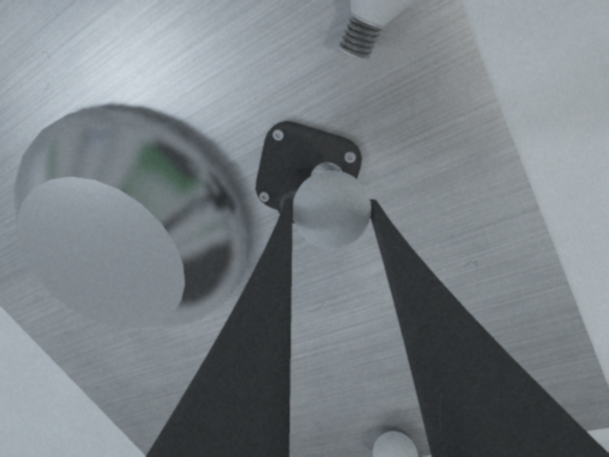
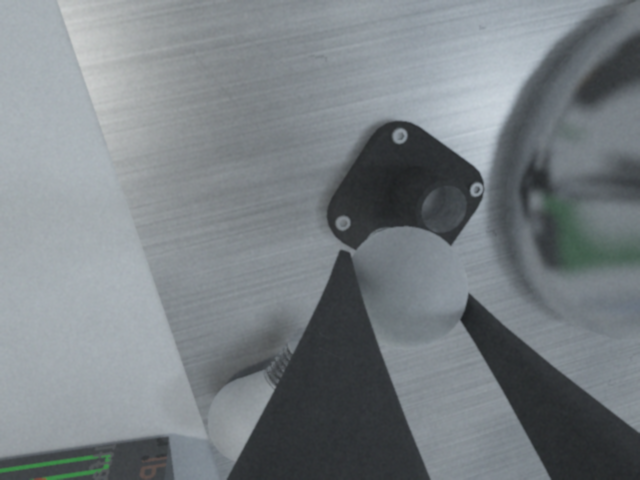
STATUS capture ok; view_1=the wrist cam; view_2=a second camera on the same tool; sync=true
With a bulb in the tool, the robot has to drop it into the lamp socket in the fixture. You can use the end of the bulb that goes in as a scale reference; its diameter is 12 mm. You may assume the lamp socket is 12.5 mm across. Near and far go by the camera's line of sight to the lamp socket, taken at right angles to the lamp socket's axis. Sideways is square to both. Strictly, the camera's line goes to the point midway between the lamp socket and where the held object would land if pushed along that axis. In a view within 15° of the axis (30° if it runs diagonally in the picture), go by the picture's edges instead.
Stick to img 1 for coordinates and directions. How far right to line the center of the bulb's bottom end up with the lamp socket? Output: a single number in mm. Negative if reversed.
-6
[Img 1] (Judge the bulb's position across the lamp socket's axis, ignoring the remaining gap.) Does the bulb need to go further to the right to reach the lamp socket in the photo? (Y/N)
N
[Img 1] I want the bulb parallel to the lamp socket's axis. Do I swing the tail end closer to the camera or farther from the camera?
farther
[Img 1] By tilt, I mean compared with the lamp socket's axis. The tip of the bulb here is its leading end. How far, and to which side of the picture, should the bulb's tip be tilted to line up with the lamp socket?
11° to the right
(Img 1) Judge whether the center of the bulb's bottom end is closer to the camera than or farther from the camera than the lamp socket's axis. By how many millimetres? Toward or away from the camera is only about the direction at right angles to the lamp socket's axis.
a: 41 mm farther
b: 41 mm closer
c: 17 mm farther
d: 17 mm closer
d
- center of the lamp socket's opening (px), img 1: (295, 206)
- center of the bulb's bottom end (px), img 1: (326, 176)
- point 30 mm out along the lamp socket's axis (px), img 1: (276, 246)
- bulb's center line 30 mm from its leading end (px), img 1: (332, 214)
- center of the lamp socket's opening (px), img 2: (444, 209)
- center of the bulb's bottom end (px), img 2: (386, 248)
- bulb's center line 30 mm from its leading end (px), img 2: (407, 293)
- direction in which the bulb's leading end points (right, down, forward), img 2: [0.00, -0.28, 0.96]
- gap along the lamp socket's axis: 1 mm
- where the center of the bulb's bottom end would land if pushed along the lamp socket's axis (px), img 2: (384, 247)
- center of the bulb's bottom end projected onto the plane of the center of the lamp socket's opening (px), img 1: (327, 175)
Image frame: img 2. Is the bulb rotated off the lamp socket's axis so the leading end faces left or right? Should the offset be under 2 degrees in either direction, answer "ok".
right
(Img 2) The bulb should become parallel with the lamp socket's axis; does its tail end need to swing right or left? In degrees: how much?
right, 12 degrees
